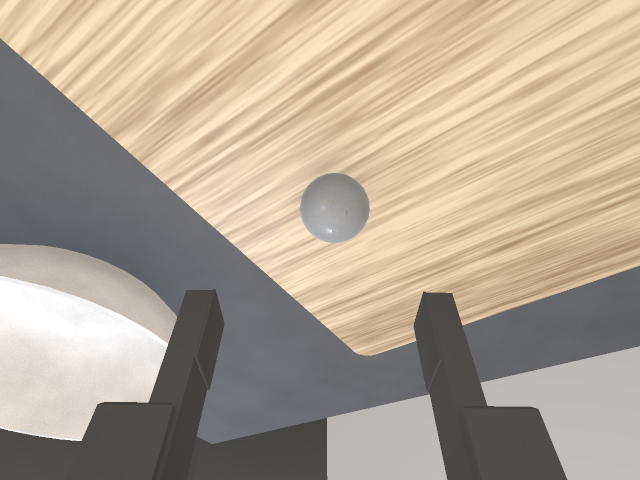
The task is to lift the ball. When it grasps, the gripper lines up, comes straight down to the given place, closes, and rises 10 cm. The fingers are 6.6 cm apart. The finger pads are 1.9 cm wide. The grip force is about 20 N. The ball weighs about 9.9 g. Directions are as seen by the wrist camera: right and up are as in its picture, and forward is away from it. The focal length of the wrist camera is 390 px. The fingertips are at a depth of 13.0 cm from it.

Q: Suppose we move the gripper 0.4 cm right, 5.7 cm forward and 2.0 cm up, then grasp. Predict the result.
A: It slips out as the fingers close.

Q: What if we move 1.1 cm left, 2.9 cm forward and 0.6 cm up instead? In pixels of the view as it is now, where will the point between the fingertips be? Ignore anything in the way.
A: (292, 281)

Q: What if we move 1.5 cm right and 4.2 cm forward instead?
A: (354, 291)

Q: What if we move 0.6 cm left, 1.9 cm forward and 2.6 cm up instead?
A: (304, 232)

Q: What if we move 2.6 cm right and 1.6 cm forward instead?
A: (388, 300)

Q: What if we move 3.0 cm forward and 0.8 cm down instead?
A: (318, 314)

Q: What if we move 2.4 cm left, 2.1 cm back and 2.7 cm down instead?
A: (234, 415)

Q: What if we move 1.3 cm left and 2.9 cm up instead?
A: (280, 222)
